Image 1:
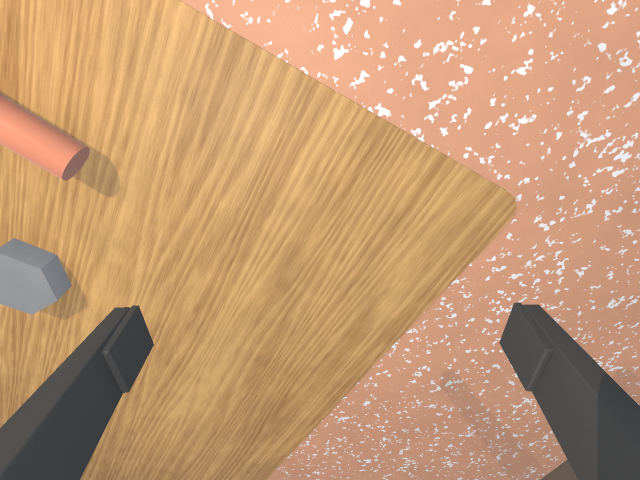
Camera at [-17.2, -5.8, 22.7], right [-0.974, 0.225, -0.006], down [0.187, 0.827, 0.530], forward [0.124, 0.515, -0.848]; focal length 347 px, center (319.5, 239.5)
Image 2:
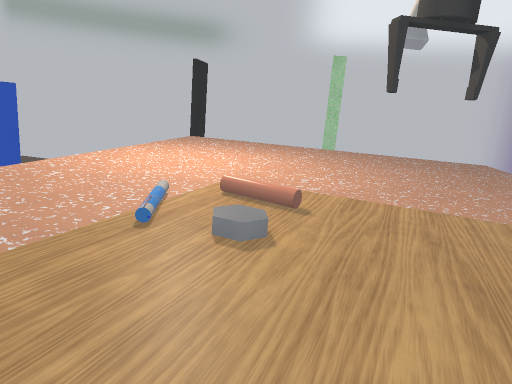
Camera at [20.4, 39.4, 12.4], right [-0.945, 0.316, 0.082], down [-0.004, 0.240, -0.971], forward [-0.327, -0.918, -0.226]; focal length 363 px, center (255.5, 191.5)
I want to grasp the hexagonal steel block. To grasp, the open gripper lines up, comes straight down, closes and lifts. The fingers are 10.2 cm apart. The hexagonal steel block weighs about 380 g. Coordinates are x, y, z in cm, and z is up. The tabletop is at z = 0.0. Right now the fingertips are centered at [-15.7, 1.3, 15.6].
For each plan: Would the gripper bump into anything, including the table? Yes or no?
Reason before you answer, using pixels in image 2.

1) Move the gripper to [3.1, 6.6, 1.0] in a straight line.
Path of the gripper's tip: [431, 96] to [303, 222]
Height above the table: 15.6 cm to 1.0 cm
After 22.9 cm, a finger hits the hexagonal steel block at [264, 209].
Answer: Yes
